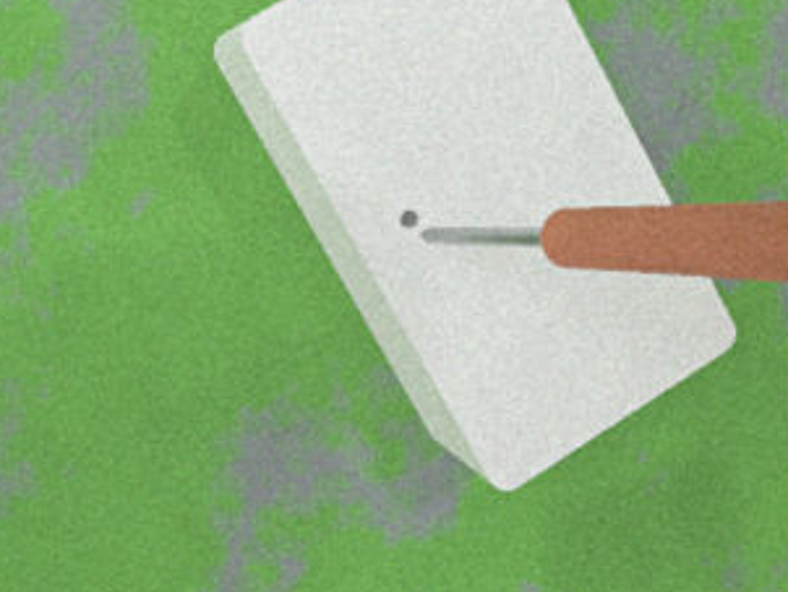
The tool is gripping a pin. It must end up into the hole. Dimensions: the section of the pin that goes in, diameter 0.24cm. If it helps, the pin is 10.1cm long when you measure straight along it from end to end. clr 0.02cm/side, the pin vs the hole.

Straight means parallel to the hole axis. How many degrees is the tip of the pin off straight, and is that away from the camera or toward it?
5°, toward the camera
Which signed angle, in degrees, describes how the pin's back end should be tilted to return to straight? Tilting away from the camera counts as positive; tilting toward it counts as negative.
-5°
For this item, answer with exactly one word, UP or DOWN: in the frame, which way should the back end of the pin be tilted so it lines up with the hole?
DOWN
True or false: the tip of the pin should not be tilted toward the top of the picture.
False
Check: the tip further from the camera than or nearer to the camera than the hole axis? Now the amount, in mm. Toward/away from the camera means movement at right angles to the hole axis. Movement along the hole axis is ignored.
0.8 mm further
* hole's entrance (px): [410, 219]
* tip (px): [419, 235]
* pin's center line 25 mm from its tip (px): [504, 236]
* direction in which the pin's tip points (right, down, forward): [-0.28, 0.00, 0.96]
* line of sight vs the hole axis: 19°
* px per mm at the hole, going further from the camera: 6.4
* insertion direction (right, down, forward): [-0.17, -0.08, 0.98]
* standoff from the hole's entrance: 3.4 mm
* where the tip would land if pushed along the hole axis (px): [412, 233]
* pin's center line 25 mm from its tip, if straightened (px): [483, 253]
